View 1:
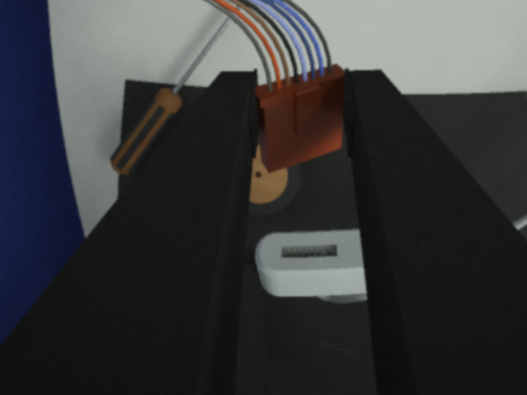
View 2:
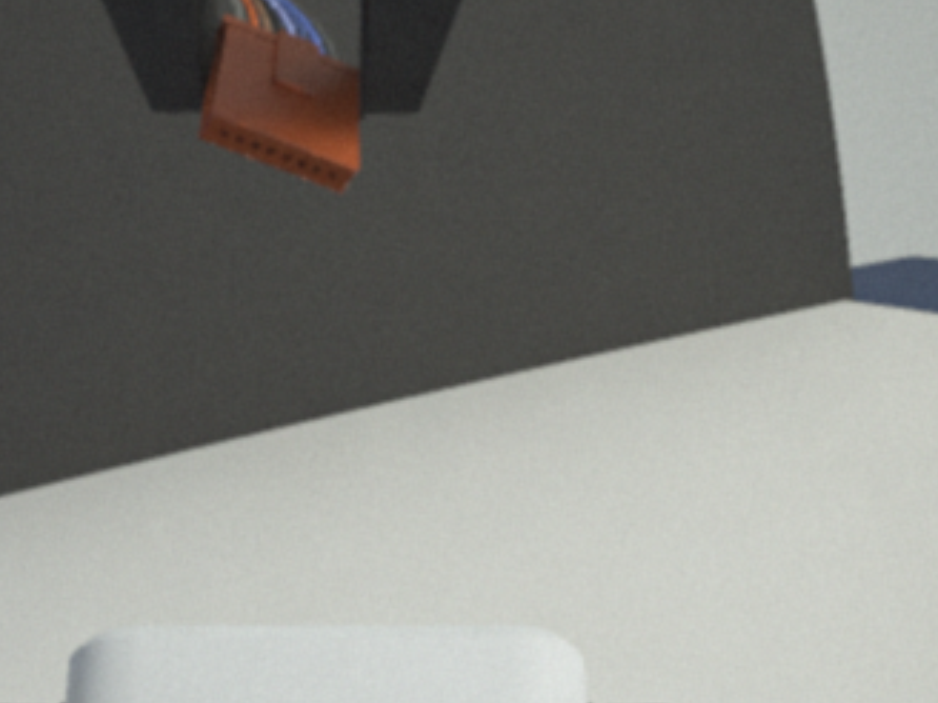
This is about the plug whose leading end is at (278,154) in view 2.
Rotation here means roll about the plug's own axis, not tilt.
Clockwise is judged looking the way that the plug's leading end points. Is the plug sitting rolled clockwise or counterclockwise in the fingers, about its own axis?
counterclockwise
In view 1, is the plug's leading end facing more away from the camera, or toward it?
away
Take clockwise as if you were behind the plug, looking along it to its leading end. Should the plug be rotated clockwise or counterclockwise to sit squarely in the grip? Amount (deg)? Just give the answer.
26.5° clockwise
